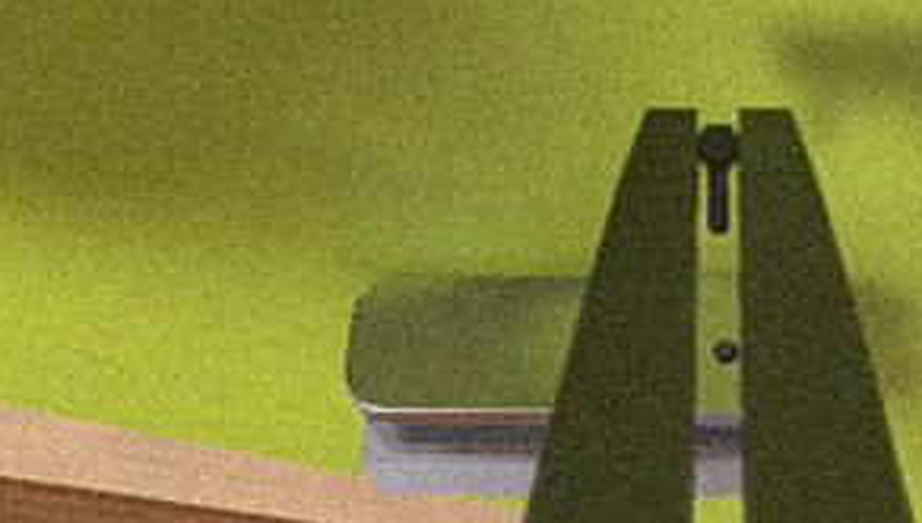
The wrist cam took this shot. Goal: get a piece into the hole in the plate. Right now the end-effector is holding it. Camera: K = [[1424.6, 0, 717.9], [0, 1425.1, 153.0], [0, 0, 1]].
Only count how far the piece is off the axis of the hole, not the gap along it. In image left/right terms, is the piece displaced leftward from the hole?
Yes

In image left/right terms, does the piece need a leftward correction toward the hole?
No

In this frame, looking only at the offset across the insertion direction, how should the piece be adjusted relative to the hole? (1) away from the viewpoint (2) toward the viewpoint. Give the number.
1

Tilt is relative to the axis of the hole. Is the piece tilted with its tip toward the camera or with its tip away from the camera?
It's tilted 6° with its tip away from the camera.

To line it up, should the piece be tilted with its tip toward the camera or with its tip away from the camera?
Tilt it 6° with its tip toward the camera.

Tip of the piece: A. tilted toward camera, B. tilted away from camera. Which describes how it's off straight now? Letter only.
B
